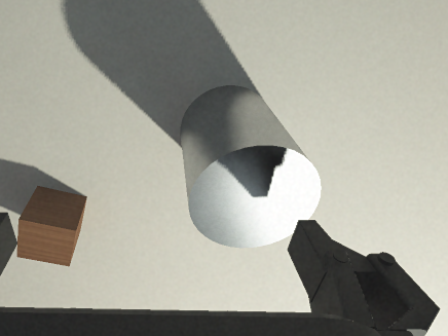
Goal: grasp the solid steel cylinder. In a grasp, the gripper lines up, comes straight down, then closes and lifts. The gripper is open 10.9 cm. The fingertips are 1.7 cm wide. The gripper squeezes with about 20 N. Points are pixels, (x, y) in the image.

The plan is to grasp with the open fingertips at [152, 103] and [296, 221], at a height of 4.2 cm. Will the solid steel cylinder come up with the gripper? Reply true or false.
true
